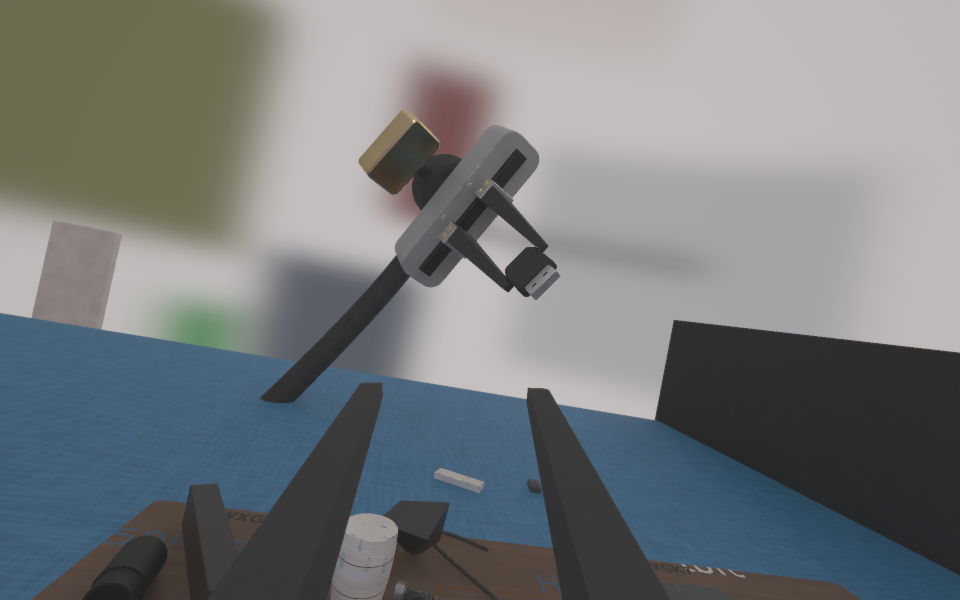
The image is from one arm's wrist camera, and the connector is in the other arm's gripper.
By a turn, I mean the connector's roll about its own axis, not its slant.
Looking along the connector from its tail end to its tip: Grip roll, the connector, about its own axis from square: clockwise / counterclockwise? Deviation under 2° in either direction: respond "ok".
Counterclockwise
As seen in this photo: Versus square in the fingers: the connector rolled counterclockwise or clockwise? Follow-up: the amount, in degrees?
Clockwise, 6°
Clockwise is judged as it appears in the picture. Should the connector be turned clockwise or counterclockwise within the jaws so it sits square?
Counterclockwise
